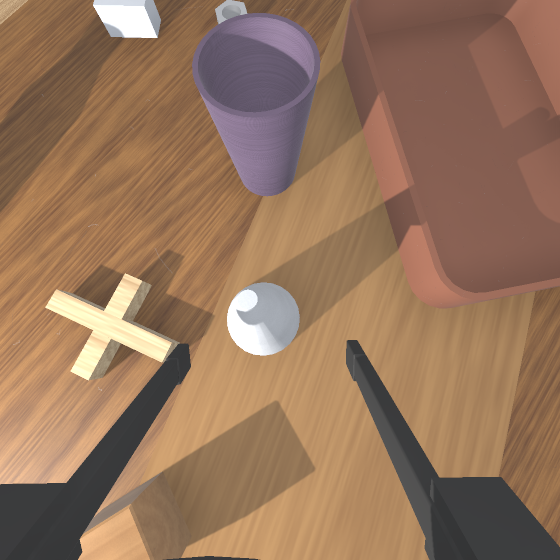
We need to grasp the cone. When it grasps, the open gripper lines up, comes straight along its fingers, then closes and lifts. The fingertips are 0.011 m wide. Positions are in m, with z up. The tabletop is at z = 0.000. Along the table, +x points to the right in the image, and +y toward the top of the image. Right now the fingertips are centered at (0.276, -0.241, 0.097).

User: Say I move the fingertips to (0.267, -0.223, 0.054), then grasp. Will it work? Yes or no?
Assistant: Yes

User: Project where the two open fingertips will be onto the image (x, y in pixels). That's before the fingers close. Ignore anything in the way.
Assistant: (198, 326) and (318, 323)

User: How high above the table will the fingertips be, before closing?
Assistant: 0.054 m
